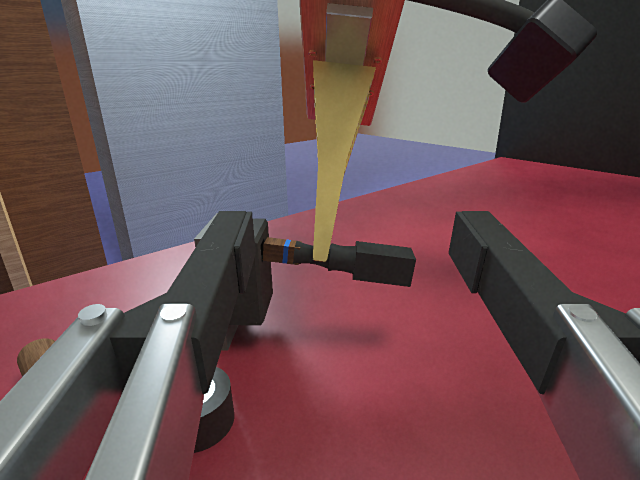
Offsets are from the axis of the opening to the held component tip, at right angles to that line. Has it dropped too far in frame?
No

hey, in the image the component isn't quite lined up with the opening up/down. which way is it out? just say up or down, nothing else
up

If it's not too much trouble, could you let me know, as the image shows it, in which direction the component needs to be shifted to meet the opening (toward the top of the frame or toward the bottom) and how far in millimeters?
Toward the bottom of the frame, 0.9 mm

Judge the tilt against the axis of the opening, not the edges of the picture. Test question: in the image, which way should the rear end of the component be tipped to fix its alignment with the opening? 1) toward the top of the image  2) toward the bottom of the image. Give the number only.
1

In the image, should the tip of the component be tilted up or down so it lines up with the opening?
down
